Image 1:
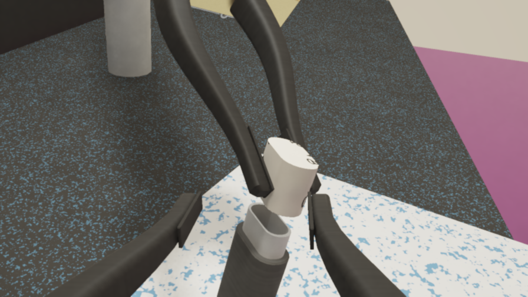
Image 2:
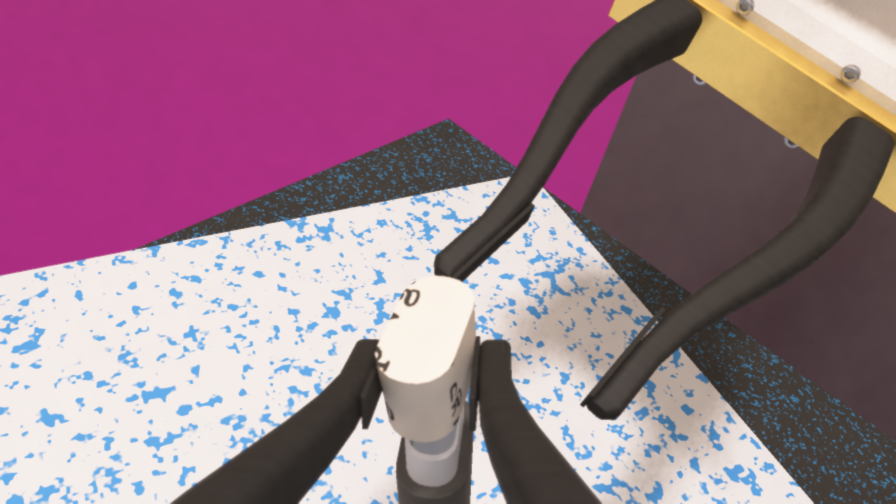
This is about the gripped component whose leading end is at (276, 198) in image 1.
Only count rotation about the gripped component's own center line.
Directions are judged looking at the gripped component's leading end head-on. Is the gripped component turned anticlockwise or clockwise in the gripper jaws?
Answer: Anticlockwise
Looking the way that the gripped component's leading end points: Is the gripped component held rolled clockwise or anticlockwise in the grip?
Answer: Clockwise
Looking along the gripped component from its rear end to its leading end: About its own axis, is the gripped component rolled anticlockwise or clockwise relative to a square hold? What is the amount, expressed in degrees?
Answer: Clockwise, 14.4°
